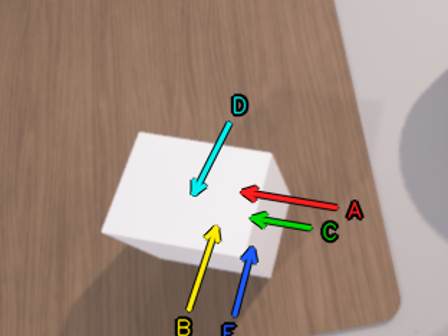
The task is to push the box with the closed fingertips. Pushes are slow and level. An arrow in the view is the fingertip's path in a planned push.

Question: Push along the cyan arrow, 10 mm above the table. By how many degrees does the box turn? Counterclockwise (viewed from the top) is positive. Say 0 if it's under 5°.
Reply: 13
